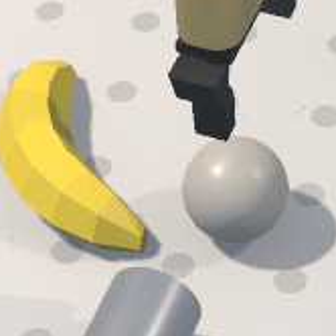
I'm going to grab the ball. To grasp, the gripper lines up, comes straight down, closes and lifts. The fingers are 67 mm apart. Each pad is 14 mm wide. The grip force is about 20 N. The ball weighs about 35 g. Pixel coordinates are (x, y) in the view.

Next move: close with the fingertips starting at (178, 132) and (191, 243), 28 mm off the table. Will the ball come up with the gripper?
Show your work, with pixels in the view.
Way in: clear.
The fingers overlap it by 14 mm from their tips.
They meet a corner or a slope.
That's too steep for friction to hold.
Answer: No
